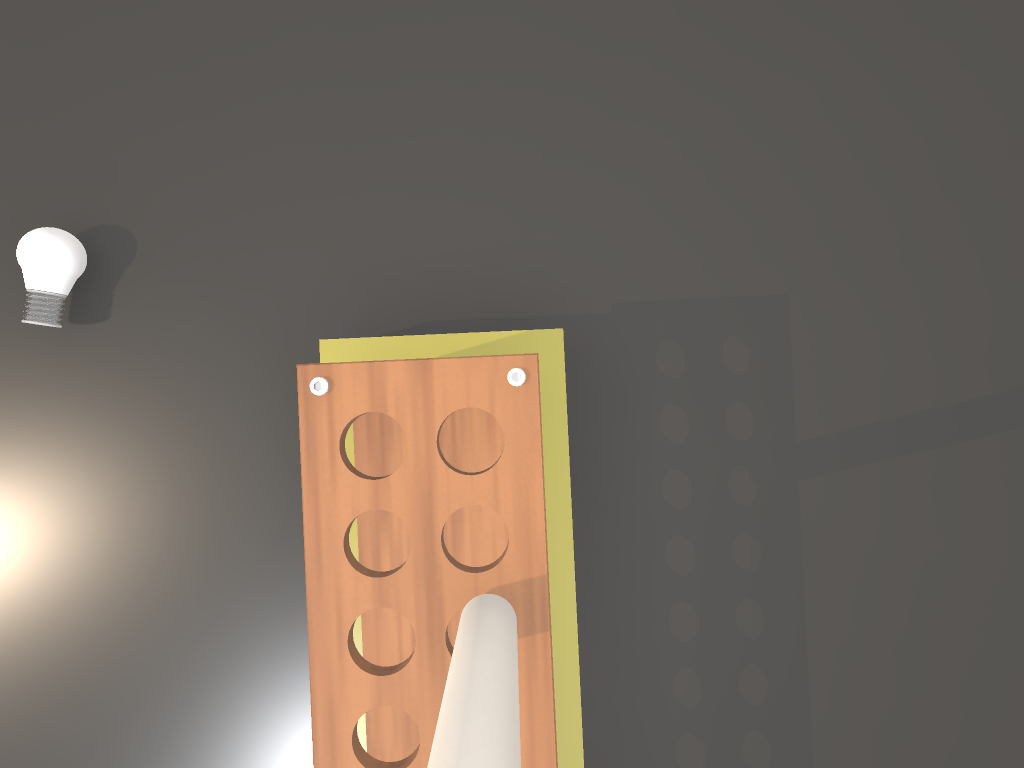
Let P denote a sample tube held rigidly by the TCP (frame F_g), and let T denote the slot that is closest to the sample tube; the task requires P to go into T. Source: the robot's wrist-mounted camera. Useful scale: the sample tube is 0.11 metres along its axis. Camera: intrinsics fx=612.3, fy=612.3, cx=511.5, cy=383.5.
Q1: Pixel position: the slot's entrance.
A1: x=479, y=636
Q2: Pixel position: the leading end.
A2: x=488, y=620
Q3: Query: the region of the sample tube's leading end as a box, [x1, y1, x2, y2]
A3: [463, 595, 513, 646]
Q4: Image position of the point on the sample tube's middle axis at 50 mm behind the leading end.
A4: x=476, y=744
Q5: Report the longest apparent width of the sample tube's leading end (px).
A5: 51 px
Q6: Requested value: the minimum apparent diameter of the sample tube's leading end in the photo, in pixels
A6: 50 px
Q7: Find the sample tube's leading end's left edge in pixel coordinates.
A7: x=463, y=617
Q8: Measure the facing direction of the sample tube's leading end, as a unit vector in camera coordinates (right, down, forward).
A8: [0.00, 0.01, 1.00]
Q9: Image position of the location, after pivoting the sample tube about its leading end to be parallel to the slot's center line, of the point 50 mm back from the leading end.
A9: x=476, y=744
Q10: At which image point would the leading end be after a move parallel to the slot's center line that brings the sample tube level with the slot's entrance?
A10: x=489, y=617
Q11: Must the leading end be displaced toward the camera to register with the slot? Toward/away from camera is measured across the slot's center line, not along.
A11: no
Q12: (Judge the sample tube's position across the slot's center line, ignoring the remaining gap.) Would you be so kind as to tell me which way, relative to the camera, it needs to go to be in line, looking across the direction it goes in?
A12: Away from the camera
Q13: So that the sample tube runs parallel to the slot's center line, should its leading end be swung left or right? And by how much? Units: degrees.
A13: 0°
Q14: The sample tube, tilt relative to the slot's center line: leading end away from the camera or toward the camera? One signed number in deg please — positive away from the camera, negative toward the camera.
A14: 0
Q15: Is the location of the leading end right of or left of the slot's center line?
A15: right
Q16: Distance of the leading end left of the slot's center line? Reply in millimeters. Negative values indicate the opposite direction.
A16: -1.7
